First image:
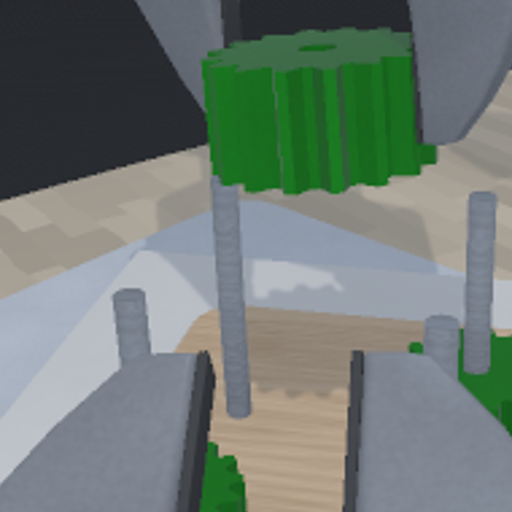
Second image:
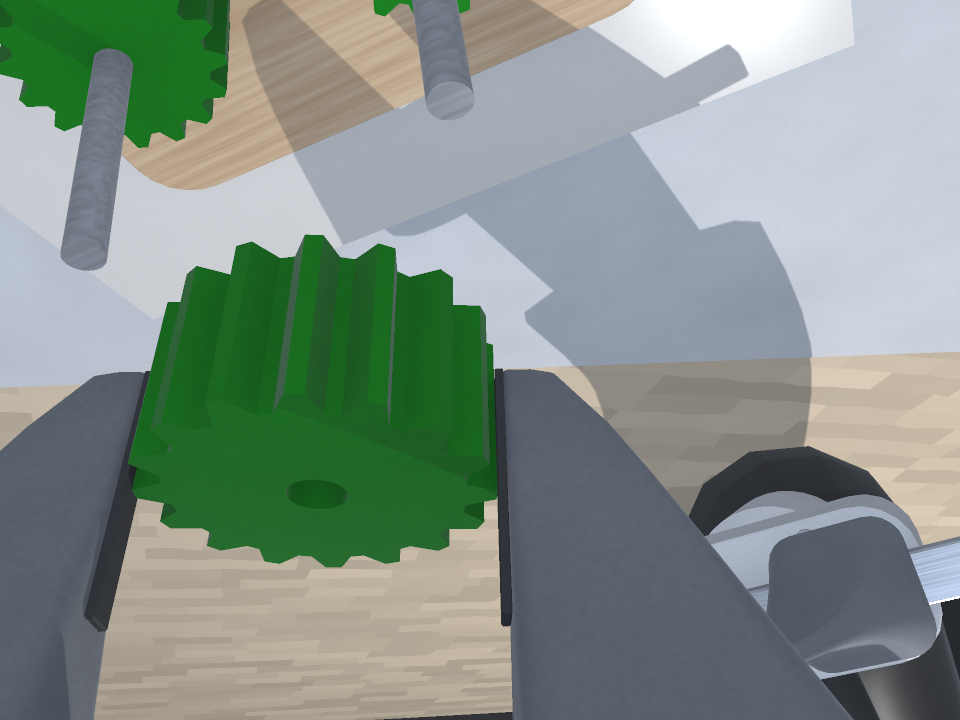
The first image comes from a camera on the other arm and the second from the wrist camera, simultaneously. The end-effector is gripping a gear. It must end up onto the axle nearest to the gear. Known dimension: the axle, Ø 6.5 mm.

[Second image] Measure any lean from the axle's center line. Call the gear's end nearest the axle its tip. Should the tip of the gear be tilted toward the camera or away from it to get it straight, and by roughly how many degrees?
Toward the camera, 3°

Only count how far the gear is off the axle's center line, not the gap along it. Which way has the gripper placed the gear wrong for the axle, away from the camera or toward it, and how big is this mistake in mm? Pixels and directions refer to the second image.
Away from the camera, 10.3 mm.

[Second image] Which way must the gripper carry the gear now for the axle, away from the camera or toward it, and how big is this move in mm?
Toward the camera, 10.3 mm.

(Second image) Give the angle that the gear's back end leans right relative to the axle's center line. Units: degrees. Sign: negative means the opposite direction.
-6

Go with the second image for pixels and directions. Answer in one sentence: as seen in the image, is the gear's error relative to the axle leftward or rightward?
Its error is leftward.

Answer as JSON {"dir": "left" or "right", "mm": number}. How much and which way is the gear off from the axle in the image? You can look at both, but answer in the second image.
{"dir": "left", "mm": 17.8}

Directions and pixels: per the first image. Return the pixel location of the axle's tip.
(441, 322)

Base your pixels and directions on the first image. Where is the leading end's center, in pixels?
(325, 161)

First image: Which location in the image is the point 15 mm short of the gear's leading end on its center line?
(319, 76)

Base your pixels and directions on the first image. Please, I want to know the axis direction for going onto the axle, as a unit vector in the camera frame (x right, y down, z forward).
[-0.04, 0.87, 0.49]

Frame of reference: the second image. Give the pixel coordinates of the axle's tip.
(450, 101)

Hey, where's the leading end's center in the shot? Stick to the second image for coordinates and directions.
(331, 347)

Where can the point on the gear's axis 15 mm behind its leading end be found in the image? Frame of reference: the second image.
(321, 455)

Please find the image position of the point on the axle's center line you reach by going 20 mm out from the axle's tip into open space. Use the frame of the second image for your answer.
(467, 213)

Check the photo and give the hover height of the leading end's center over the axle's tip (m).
0.0306 m

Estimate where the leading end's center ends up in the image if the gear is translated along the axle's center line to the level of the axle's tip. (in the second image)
(324, 168)

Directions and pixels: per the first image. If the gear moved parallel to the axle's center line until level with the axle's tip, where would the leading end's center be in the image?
(329, 318)
